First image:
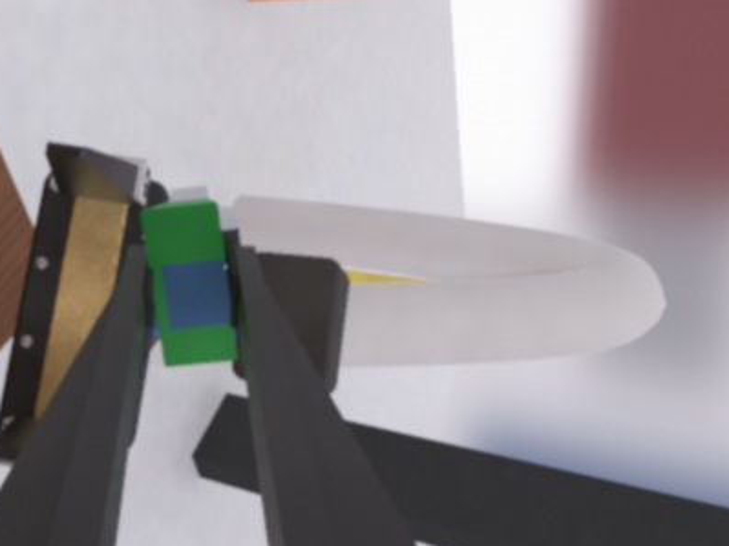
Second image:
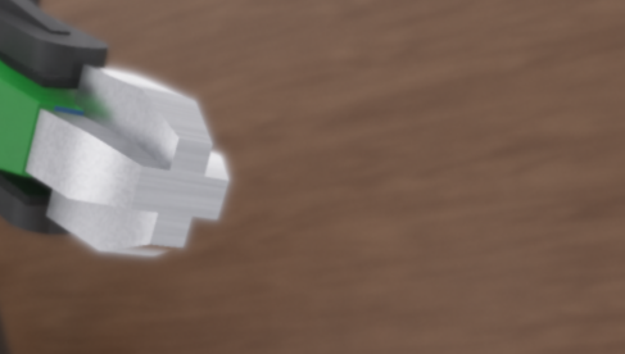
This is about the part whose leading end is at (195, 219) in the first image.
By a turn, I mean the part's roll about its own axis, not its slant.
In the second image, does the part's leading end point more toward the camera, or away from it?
toward
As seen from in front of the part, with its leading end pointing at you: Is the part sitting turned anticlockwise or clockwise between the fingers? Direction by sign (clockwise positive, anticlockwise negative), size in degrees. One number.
7.4
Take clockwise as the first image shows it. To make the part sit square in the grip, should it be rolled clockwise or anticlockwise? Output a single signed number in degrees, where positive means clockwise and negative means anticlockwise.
7.4
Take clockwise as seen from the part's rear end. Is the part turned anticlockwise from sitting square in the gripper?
yes
